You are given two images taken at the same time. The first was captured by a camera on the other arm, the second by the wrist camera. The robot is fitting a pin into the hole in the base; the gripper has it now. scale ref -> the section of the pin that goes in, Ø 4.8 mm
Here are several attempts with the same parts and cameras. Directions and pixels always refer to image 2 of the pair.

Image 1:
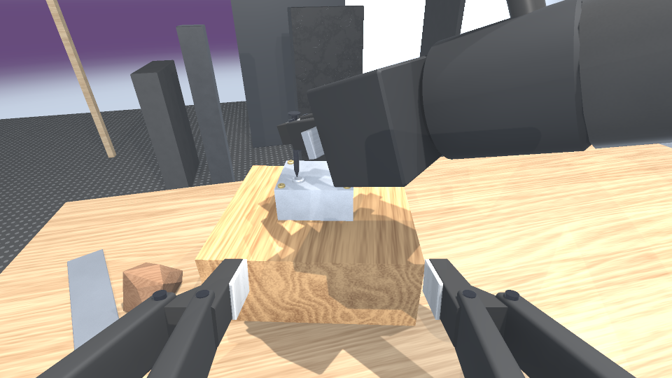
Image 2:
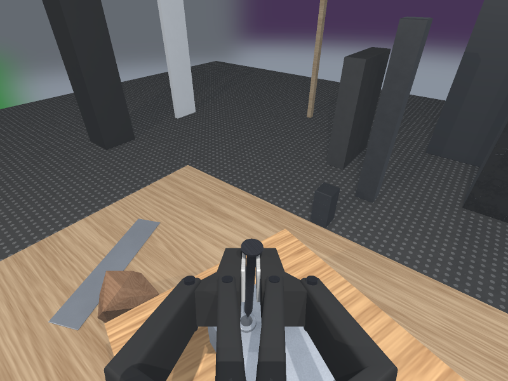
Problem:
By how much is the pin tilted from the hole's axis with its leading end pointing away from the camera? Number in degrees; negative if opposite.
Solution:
1
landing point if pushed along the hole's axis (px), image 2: (247, 317)
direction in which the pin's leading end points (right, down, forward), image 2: [-0.04, 0.82, 0.57]
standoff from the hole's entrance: 0.0 cm

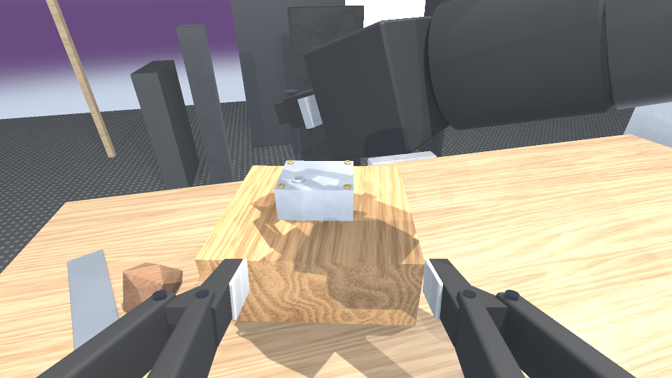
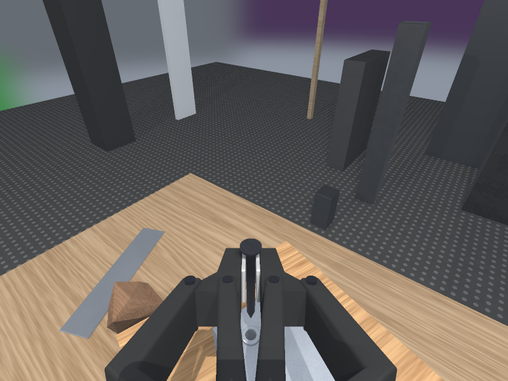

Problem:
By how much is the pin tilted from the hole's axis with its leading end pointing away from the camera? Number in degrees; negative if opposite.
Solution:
0
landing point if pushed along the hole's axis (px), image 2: (250, 334)
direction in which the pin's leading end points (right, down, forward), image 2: [0.00, 0.83, 0.56]
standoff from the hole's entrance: 1.9 cm

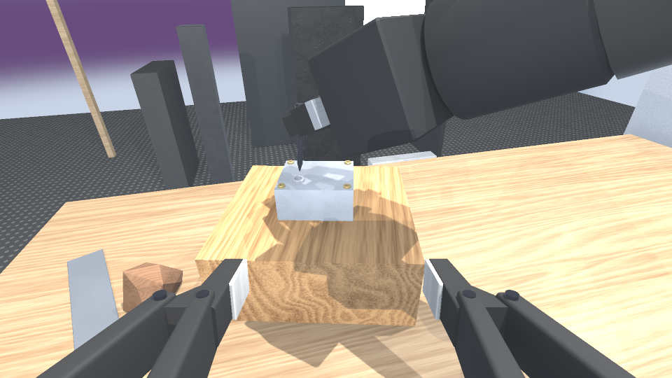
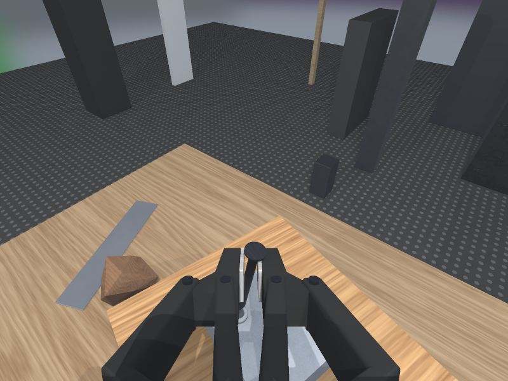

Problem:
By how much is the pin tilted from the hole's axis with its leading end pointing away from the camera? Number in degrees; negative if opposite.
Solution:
1
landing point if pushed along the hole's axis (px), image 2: (240, 315)
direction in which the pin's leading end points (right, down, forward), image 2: [-0.15, 0.75, 0.65]
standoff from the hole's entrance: 0.7 cm

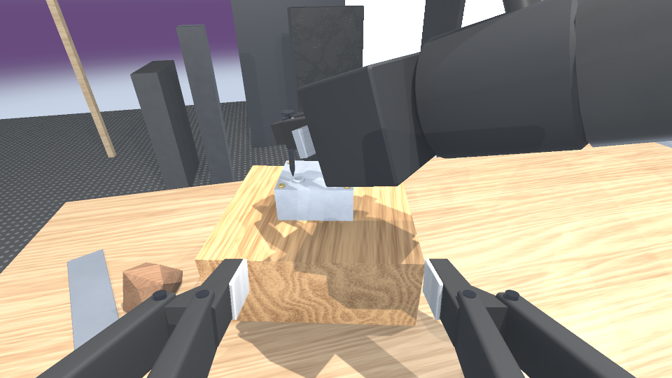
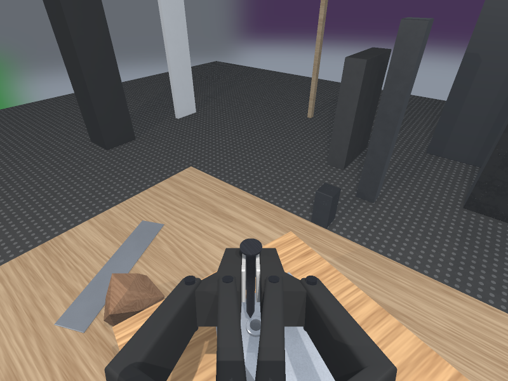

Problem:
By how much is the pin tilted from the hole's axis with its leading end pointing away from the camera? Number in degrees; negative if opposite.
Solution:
0
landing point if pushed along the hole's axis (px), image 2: (250, 319)
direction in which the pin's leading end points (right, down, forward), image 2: [-0.01, 0.83, 0.56]
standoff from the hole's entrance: 0.2 cm

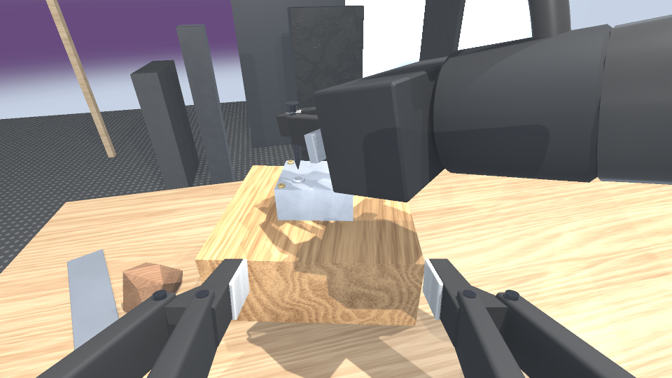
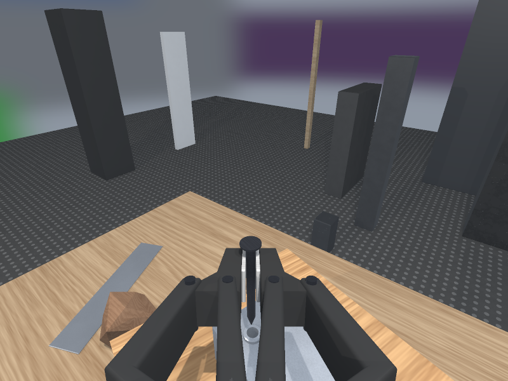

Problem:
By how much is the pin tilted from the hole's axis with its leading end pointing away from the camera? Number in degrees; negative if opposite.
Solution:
0
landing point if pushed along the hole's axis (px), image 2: (251, 335)
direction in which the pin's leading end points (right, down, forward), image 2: [0.01, 0.88, 0.47]
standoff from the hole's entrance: 1.0 cm
